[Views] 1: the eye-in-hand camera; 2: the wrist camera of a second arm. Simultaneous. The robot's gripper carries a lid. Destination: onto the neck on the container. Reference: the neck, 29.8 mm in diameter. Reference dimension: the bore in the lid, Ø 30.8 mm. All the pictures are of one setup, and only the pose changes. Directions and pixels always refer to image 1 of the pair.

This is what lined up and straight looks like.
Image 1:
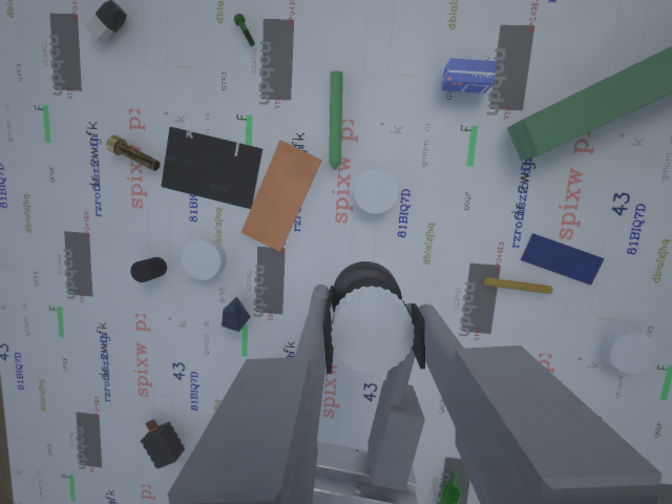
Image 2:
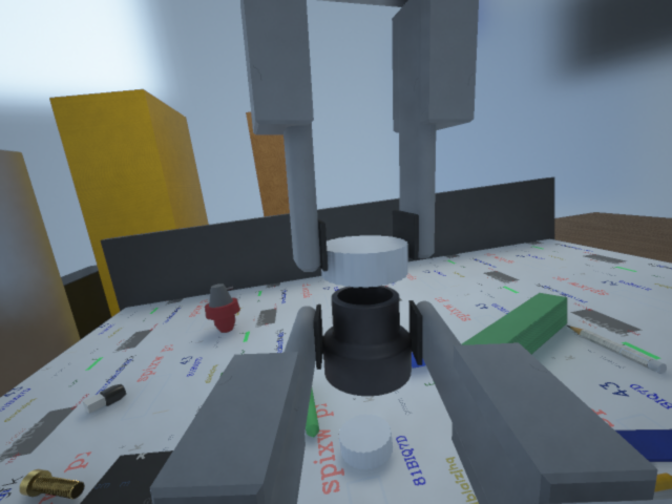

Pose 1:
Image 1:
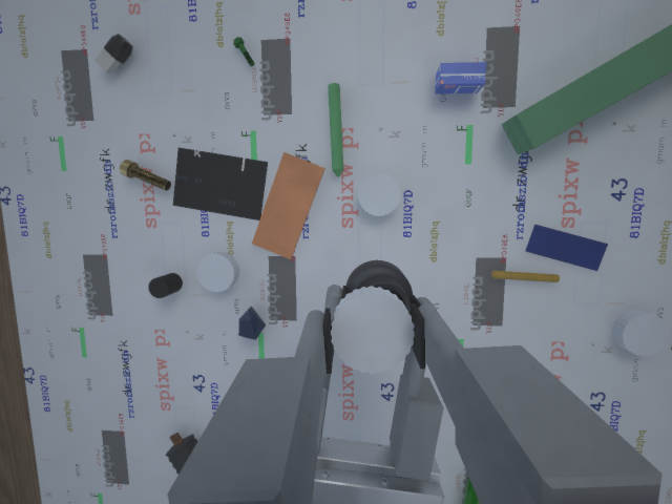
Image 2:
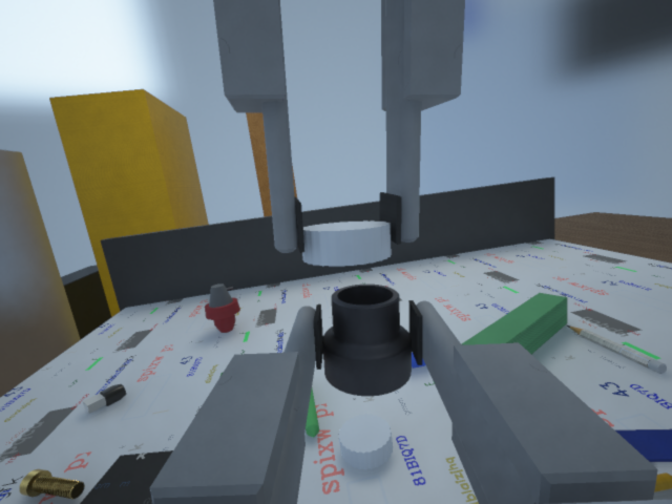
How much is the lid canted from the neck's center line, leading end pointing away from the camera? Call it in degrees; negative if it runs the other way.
3
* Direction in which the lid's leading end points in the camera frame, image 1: [0.03, -0.11, 0.99]

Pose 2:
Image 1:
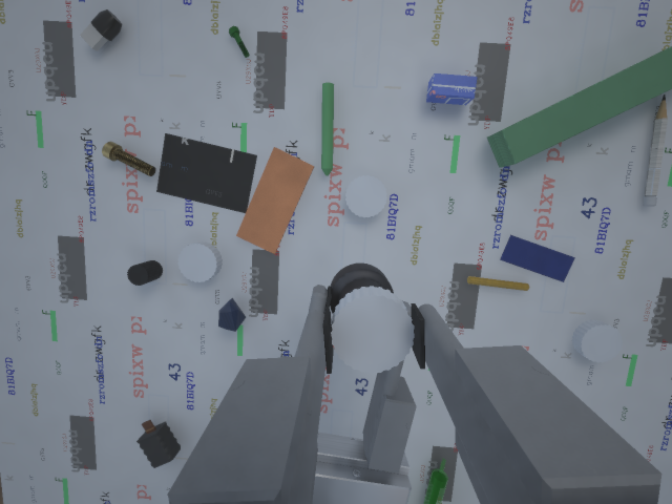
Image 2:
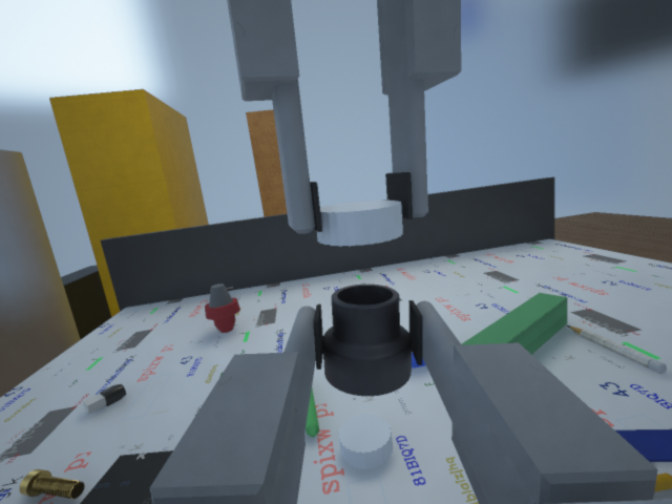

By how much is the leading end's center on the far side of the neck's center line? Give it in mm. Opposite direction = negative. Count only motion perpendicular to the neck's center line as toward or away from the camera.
-4

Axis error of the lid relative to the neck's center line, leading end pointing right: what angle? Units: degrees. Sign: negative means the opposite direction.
3
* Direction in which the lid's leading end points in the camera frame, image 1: [0.01, -0.19, 0.98]

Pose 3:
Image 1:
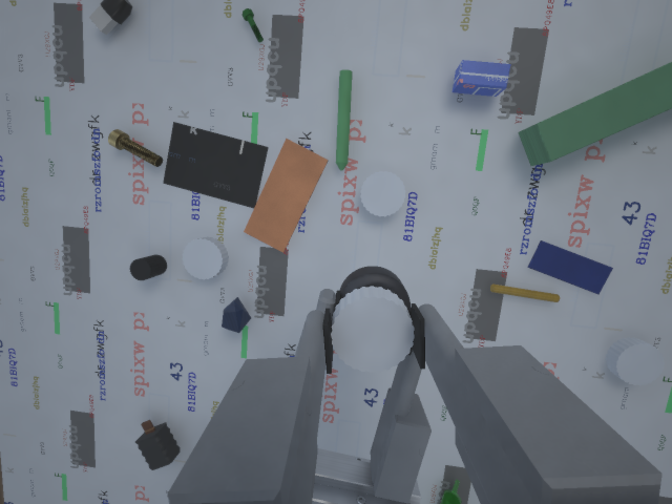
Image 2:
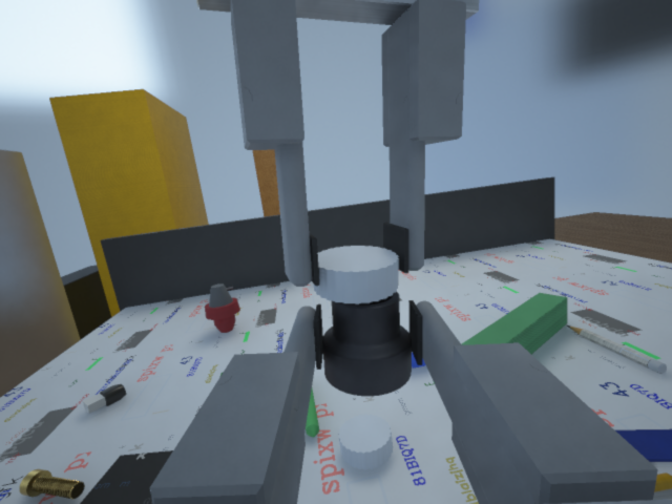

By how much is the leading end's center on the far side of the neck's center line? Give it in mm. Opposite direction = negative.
-3

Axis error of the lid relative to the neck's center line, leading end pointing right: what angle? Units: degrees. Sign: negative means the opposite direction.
1

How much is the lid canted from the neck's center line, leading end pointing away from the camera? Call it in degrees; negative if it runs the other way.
-4
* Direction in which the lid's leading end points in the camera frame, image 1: [0.02, -0.25, 0.97]
